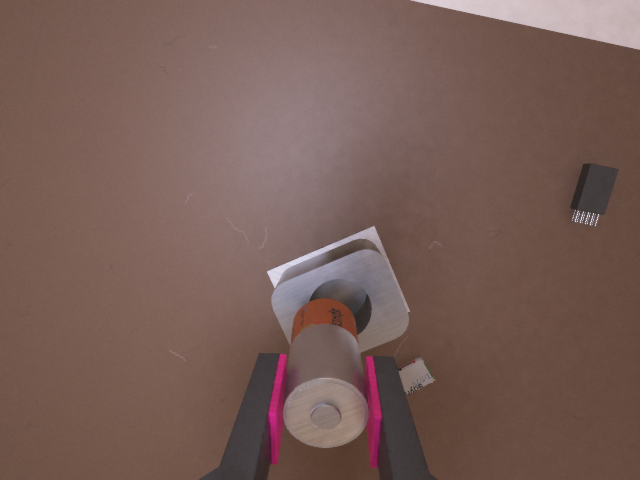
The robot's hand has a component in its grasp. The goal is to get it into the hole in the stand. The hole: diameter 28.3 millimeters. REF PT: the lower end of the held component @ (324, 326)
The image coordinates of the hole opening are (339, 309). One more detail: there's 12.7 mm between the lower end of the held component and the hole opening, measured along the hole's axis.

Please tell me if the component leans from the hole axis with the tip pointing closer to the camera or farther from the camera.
Closer
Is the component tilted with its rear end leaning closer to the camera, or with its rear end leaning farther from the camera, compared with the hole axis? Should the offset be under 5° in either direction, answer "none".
Farther
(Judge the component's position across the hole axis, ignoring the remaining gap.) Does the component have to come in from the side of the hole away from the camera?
Yes
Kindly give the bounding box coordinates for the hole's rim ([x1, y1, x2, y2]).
[307, 278, 371, 340]
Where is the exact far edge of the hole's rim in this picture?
(340, 340)
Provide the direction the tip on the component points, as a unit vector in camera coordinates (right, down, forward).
[0.00, -0.33, 0.94]
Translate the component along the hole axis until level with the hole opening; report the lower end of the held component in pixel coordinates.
(324, 315)
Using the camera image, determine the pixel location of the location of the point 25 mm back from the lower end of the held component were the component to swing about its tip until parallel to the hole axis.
(323, 352)
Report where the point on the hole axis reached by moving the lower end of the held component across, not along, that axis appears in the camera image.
(340, 320)
